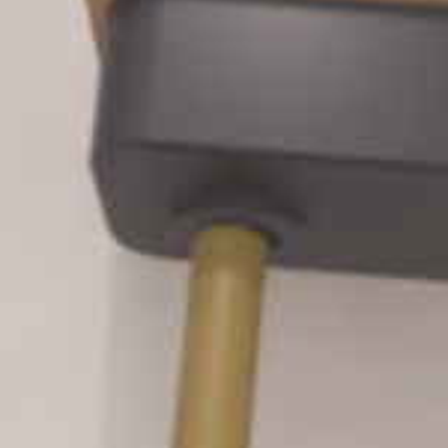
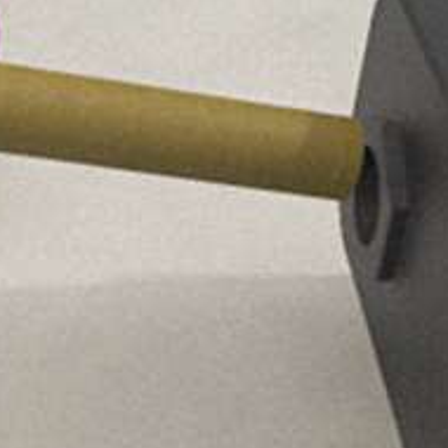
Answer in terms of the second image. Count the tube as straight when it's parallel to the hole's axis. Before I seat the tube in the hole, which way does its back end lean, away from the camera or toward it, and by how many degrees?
Toward the camera, by 5 degrees.
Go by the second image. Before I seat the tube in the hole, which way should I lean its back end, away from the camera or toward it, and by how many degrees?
Away from the camera, by 5 degrees.
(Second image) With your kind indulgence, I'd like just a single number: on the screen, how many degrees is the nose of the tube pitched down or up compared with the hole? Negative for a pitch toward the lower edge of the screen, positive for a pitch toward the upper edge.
-7°
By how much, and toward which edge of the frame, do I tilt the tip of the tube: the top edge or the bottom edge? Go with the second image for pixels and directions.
7° toward the top edge
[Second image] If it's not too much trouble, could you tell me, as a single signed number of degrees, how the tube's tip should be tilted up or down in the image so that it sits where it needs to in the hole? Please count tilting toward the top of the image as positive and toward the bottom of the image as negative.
+7°
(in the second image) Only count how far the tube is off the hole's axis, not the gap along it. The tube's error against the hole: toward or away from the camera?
Toward
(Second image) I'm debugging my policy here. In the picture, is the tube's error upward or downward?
Upward
